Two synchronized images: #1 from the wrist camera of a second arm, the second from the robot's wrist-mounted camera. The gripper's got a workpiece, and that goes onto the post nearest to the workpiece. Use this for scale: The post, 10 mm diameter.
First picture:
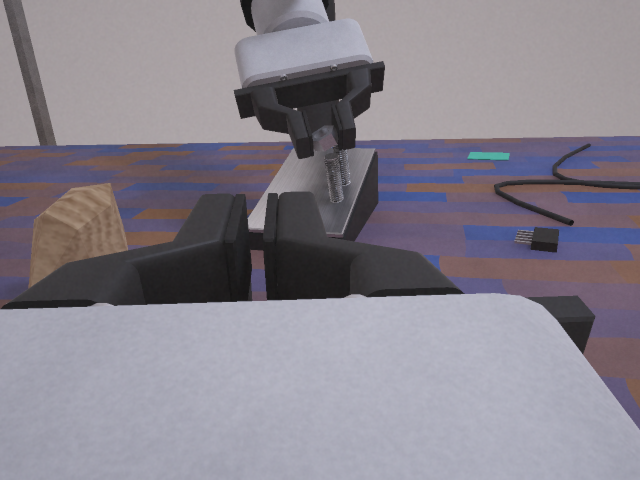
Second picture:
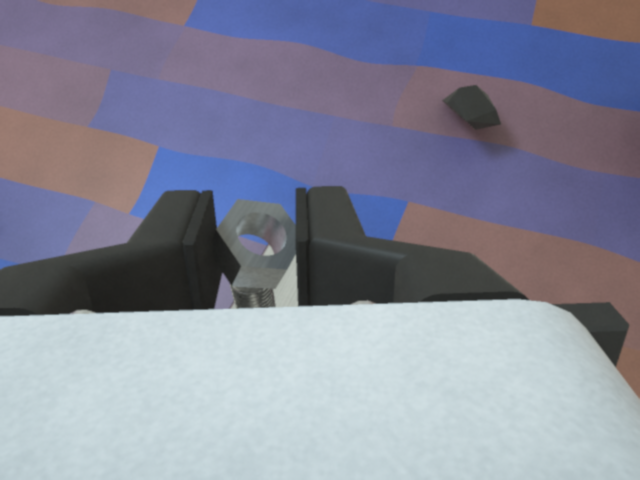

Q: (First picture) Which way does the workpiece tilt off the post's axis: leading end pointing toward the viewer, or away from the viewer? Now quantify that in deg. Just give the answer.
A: 1.0° away
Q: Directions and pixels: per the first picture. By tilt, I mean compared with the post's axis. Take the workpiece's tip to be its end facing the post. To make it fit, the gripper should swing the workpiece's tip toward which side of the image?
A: Left
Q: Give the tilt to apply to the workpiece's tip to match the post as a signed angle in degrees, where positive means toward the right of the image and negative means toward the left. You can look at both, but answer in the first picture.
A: -20.2°
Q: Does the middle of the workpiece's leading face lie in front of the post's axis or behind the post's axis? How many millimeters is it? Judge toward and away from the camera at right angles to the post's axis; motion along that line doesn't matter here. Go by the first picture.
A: 0.5 mm behind
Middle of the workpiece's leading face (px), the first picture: (327, 143)
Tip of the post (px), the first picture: (331, 156)
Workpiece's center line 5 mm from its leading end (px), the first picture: (324, 137)
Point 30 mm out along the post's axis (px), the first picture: (325, 112)
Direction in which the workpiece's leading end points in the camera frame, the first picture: [0.47, 0.69, 0.55]
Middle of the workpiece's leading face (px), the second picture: (251, 255)
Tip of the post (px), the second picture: (249, 274)
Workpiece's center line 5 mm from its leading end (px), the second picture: (257, 242)
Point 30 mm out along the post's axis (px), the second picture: (233, 186)
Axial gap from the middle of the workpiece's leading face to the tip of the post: 8.8 mm
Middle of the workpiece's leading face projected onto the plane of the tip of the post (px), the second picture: (255, 276)
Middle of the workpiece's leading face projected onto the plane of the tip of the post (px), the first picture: (329, 156)
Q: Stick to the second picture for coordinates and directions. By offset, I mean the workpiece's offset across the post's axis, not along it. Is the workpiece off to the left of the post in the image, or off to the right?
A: It's off to the right.
